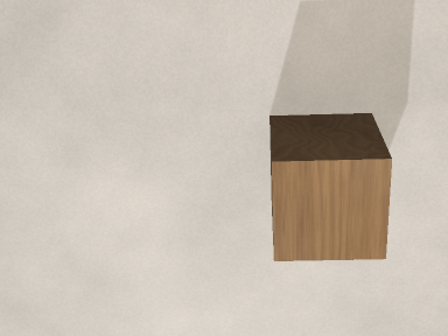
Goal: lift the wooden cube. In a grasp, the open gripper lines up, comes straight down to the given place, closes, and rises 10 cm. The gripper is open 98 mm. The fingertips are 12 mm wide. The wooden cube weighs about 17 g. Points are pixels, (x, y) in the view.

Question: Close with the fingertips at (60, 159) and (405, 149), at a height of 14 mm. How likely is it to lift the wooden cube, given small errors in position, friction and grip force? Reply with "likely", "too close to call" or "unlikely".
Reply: likely
